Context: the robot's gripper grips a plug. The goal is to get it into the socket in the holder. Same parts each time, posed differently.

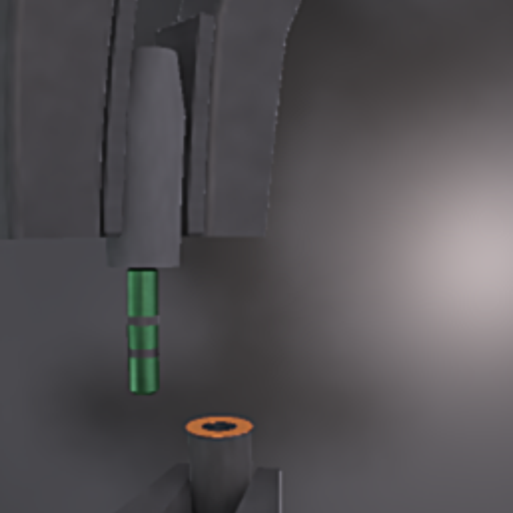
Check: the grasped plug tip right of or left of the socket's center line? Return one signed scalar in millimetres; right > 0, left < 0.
-8.4
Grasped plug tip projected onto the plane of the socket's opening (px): (146, 432)

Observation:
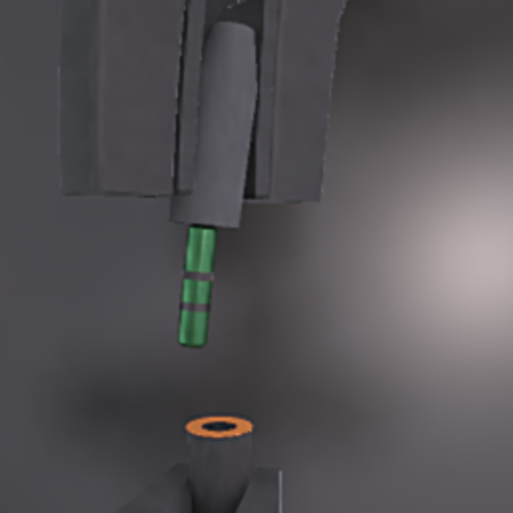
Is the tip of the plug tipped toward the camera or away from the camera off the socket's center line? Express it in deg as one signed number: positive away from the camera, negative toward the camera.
-1
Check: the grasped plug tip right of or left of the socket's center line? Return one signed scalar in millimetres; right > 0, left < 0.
-3.0
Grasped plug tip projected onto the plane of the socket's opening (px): (193, 421)

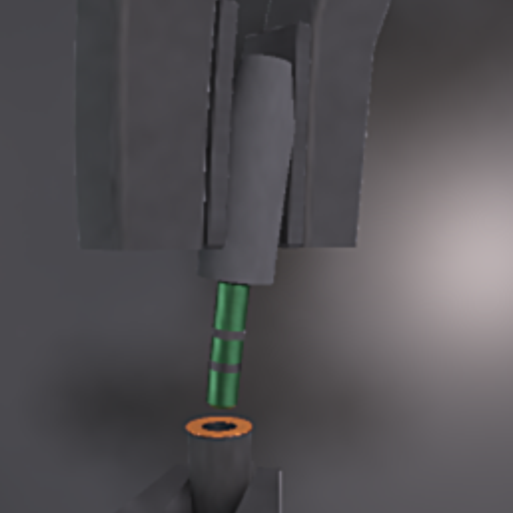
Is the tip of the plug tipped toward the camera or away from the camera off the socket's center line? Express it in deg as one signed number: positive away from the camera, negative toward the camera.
2
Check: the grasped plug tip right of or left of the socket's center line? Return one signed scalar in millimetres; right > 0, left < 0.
0.3
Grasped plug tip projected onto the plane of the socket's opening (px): (222, 436)

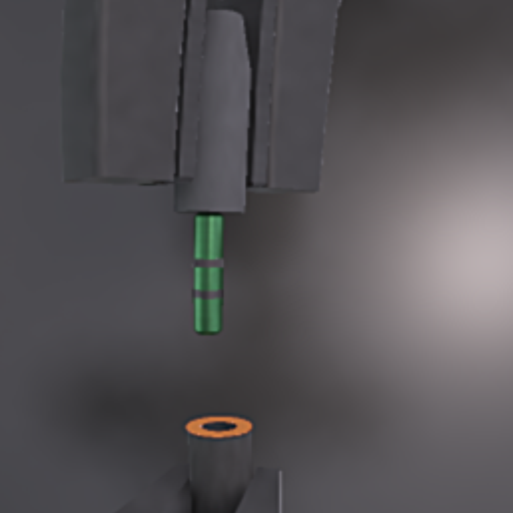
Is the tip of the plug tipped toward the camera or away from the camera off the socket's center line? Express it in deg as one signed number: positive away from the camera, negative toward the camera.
0
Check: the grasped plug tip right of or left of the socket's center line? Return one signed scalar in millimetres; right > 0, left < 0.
-1.1
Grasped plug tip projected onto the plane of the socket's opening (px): (209, 420)

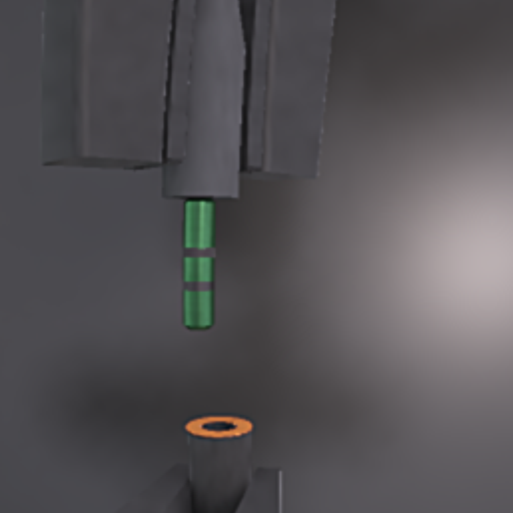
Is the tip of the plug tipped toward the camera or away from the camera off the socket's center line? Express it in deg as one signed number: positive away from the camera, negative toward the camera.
0
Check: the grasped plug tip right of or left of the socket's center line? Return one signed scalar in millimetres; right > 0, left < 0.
-2.1
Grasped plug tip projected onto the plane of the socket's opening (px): (201, 433)
